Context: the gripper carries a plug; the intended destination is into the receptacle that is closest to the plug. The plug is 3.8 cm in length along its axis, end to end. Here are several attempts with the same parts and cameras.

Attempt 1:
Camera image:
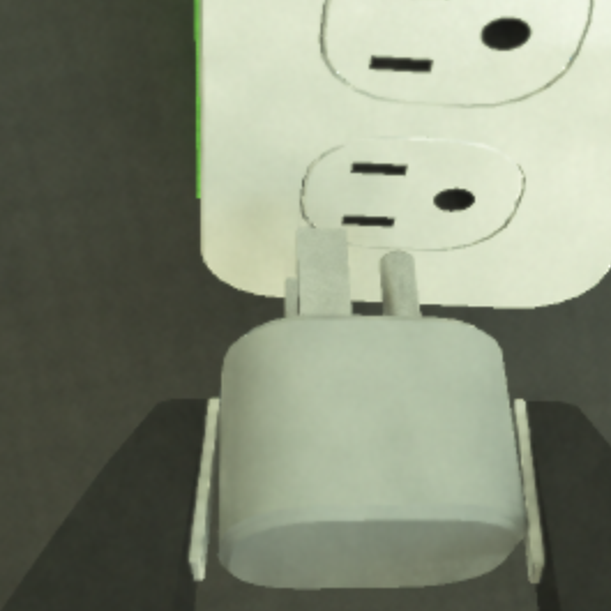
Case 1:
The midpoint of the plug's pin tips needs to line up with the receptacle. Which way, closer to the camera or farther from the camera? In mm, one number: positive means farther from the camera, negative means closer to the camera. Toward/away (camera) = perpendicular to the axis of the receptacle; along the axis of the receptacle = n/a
-2
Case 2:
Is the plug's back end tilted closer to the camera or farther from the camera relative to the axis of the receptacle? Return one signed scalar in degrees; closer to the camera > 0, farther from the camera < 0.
0
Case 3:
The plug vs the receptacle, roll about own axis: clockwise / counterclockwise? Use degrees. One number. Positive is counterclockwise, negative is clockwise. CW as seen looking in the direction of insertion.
-3
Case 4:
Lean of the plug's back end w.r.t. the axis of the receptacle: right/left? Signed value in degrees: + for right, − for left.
3
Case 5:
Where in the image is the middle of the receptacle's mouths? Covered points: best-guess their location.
[411, 197]
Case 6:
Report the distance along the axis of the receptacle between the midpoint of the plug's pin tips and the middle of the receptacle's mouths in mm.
8 mm

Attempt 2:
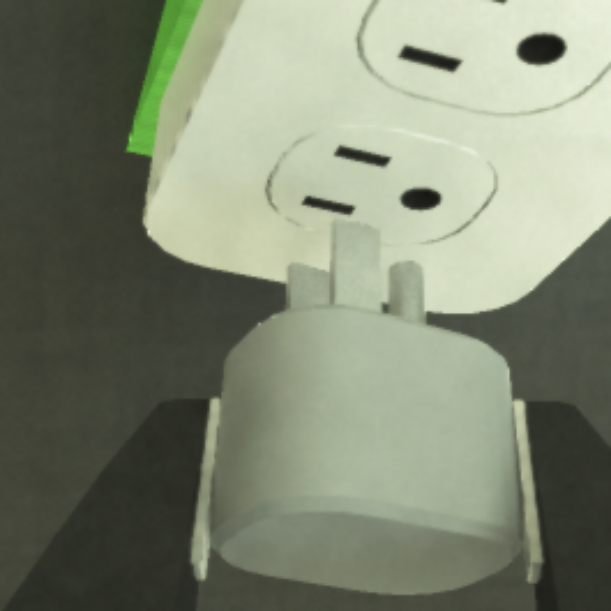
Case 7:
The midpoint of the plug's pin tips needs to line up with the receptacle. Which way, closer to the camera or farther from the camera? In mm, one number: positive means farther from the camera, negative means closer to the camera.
-3
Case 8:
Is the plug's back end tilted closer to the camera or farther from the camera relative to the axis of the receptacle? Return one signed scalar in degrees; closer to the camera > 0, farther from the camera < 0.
1
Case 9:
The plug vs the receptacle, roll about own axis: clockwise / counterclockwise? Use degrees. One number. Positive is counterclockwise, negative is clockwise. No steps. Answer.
-7
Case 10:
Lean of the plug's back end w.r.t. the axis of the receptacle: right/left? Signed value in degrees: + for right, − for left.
0
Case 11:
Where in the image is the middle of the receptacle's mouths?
[380, 190]
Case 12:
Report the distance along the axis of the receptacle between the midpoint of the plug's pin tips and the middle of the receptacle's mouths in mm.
8 mm

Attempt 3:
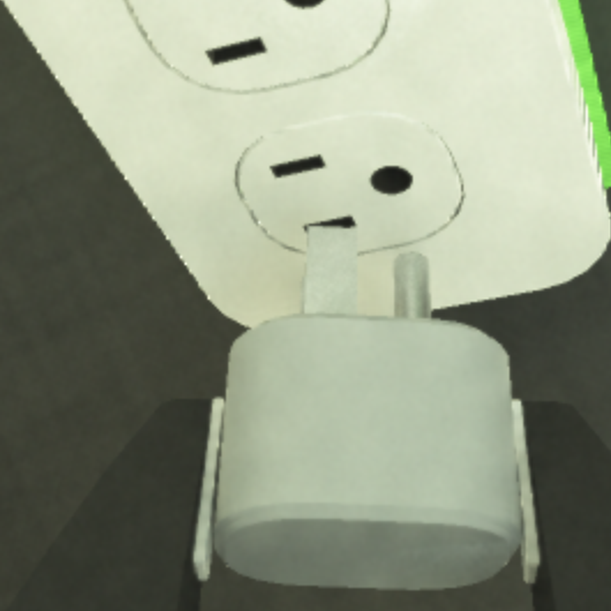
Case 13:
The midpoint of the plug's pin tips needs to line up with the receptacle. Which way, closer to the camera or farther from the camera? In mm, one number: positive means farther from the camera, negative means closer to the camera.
-4
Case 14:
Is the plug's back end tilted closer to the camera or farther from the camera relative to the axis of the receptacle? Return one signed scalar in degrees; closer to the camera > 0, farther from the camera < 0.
-8
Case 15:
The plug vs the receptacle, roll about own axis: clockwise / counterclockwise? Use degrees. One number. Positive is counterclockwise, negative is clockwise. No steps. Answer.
-24
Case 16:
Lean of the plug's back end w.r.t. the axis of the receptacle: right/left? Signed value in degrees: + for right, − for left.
0
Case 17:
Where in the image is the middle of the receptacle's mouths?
[349, 189]
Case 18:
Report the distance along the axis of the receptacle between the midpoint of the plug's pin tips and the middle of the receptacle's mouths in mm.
8 mm

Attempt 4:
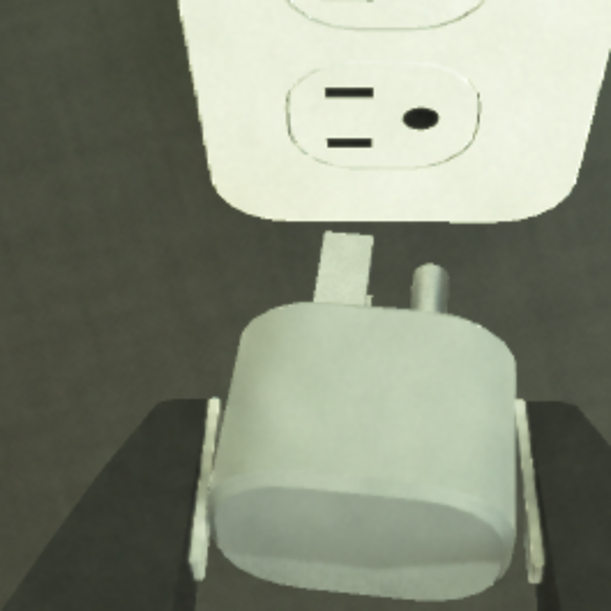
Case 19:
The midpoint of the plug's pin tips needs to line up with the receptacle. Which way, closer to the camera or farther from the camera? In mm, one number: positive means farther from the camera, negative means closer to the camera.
6
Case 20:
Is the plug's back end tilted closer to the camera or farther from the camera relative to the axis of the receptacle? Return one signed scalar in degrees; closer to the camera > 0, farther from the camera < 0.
8
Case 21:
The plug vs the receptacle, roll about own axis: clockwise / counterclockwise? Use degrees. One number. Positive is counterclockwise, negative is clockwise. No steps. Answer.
0
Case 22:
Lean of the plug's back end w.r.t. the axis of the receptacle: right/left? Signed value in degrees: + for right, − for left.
-5
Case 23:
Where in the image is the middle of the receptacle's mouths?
[382, 118]
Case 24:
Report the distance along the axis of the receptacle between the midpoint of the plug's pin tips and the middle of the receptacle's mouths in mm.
30 mm

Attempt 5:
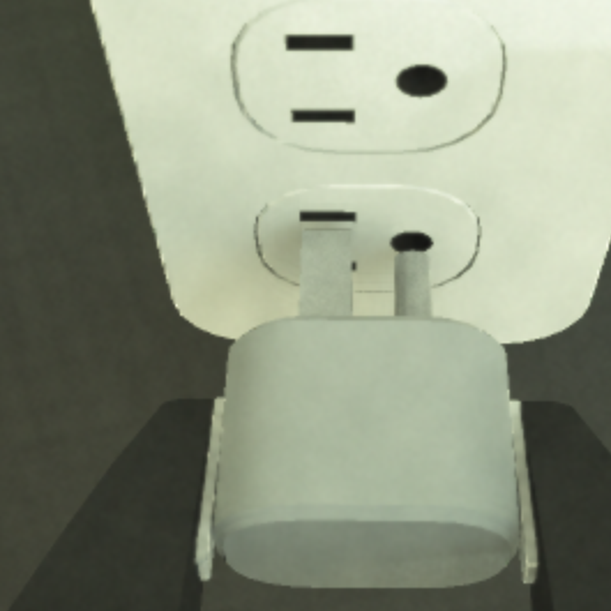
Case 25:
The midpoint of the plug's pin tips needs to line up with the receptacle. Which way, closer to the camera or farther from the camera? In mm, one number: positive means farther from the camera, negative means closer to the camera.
0
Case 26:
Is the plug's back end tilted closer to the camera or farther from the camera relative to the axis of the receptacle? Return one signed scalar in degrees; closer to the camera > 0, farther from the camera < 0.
0
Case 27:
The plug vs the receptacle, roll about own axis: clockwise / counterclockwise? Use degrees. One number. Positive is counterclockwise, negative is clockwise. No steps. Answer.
0
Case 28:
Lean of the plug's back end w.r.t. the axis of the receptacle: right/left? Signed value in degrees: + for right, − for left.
0
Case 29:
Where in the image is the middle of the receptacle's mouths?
[367, 242]
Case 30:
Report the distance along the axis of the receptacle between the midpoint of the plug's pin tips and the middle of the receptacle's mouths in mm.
2 mm

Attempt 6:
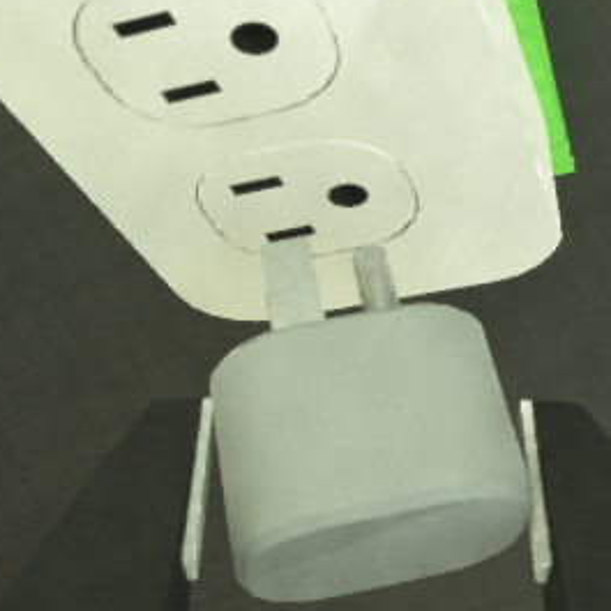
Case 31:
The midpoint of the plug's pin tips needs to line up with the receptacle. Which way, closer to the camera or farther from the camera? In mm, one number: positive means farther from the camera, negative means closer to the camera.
2
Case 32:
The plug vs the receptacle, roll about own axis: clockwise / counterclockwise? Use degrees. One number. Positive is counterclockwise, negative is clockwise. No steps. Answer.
-18
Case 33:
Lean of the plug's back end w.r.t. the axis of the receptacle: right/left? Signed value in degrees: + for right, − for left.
11
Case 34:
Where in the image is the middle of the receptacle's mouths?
[308, 203]
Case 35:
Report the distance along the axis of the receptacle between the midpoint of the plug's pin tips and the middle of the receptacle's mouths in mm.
11 mm

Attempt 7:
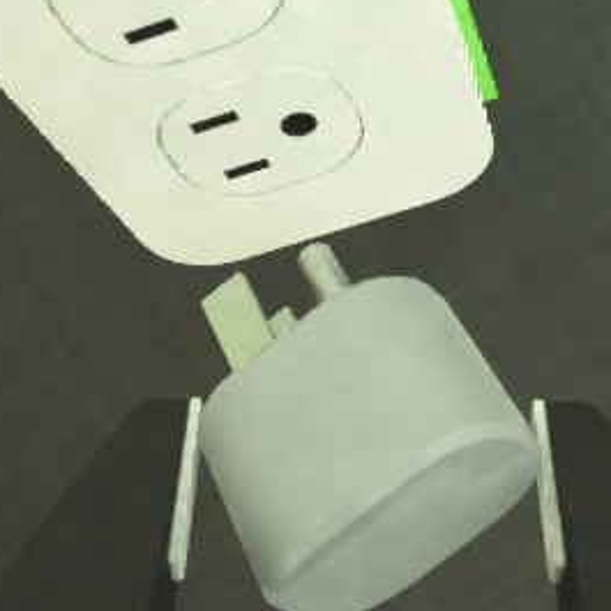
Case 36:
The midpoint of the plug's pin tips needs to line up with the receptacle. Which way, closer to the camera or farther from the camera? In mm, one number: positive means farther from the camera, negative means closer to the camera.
4
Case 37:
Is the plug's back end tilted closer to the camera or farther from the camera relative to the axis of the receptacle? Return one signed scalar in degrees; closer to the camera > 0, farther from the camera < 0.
5
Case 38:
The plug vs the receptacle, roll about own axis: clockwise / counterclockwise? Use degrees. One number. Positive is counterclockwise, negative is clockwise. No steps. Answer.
10
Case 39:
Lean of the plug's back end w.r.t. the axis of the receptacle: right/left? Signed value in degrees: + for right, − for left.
18
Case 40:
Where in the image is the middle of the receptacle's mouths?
[262, 136]
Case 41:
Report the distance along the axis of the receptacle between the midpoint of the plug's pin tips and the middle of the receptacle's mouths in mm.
28 mm

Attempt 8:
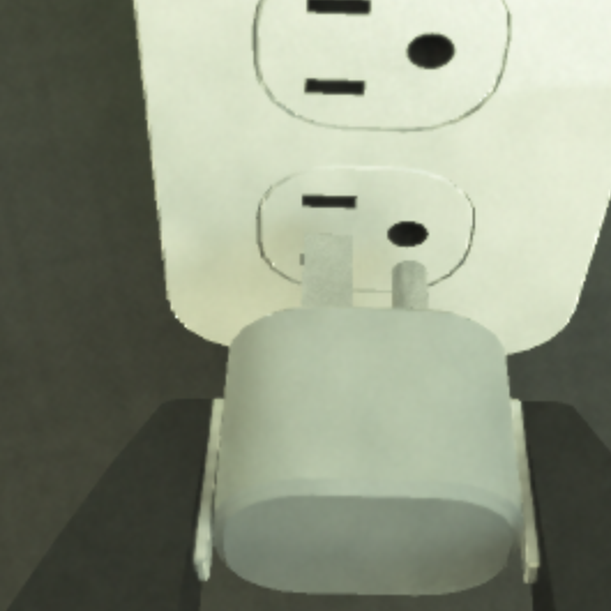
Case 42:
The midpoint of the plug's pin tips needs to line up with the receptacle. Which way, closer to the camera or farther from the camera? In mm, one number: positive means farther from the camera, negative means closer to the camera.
0
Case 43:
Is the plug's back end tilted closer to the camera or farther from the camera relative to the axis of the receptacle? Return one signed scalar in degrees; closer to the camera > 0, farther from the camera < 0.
0
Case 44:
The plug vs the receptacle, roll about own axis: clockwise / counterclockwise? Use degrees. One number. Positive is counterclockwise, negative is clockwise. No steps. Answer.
0
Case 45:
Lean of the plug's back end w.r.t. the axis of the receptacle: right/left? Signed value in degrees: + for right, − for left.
0
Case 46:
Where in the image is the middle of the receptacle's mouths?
[365, 232]
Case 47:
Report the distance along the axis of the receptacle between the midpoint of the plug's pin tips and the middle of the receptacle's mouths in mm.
6 mm
